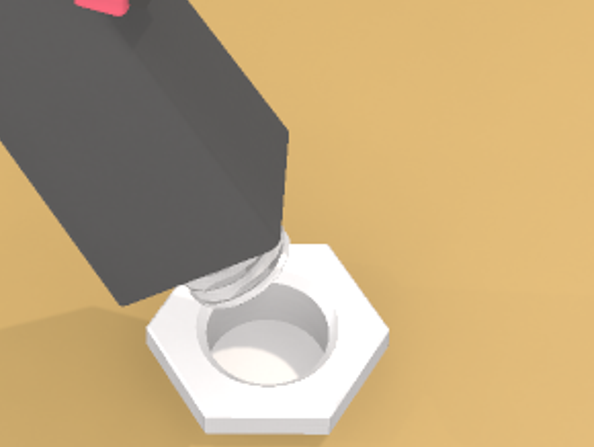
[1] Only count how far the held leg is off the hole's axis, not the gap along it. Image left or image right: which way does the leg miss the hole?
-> Image left

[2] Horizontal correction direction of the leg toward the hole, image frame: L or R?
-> R

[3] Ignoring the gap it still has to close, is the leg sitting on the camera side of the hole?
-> No

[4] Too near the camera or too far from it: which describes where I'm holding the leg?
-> Too far from it.

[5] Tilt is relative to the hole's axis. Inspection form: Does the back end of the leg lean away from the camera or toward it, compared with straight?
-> The back end leans 14° away from the camera.

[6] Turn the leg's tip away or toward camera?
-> away

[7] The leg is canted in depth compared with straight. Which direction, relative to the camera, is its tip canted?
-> Toward the camera

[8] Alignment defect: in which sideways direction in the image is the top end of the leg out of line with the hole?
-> Left

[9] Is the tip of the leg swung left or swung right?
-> It's swung right.

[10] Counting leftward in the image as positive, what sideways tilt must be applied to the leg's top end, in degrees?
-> -30°
